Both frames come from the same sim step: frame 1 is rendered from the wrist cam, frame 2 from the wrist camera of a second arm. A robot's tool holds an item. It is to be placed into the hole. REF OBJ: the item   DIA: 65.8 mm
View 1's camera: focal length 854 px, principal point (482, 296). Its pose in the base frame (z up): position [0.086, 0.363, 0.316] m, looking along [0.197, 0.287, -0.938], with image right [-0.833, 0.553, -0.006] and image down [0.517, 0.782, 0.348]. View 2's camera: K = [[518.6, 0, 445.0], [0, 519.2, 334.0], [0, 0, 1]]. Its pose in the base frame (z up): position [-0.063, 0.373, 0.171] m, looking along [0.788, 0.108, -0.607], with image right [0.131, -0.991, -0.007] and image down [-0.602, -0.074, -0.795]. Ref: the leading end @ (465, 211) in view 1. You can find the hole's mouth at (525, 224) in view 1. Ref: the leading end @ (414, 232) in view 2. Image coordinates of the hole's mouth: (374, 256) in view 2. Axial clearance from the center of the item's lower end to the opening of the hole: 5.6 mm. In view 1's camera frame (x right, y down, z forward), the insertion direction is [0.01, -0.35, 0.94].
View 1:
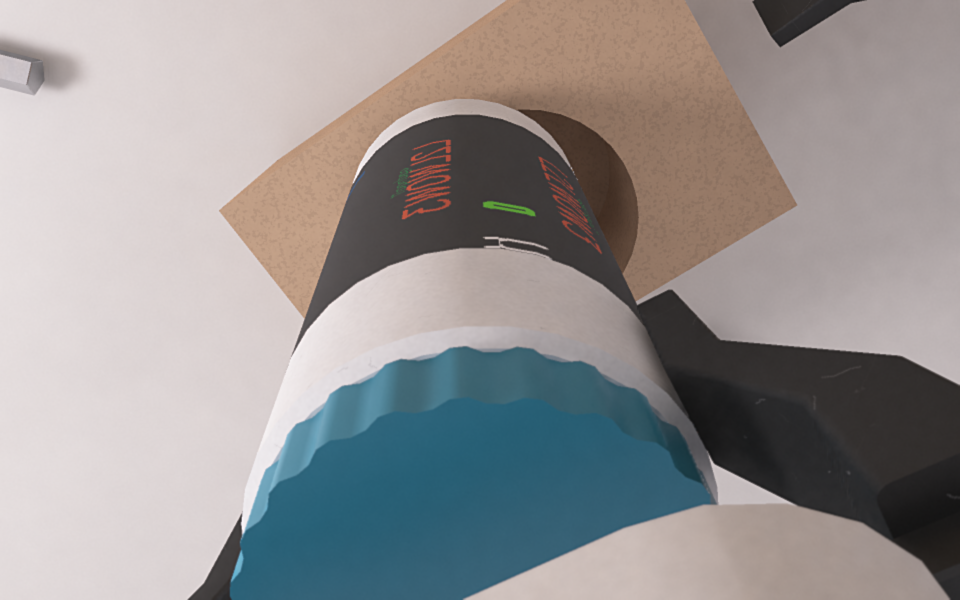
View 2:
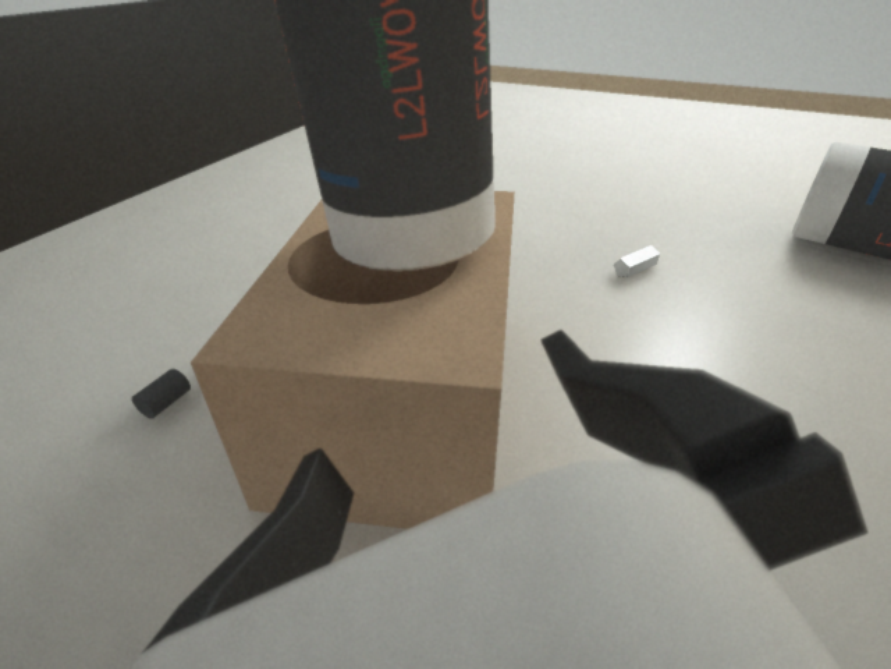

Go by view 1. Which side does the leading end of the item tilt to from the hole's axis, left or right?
Left

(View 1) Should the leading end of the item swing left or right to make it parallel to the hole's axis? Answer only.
Right

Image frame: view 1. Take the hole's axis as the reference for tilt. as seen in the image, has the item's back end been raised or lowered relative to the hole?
it's been lowered.

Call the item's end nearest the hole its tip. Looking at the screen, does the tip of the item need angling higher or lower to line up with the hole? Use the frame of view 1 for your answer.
Lower

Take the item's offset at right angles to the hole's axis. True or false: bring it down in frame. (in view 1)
True

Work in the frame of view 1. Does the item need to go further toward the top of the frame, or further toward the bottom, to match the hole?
Further toward the bottom
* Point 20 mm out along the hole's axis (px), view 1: (528, 243)
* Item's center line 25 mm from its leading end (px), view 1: (466, 242)
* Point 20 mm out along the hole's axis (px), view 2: (369, 209)
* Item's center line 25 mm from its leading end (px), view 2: (406, 171)
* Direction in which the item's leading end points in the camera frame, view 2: [0.09, 0.80, 0.59]
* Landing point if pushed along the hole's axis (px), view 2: (414, 244)
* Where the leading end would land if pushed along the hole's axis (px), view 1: (465, 207)

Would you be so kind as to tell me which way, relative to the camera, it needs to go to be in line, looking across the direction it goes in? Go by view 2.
Toward the camera

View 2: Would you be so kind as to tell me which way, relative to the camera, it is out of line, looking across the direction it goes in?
Away from the camera

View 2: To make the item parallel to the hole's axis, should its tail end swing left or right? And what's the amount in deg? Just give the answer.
Right, 4 degrees

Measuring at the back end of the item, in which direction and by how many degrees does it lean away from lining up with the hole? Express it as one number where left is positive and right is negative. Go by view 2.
+4°

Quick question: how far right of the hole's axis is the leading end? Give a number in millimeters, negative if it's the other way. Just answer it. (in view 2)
17

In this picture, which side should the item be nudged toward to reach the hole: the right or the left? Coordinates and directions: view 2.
It should be nudged toward the left.
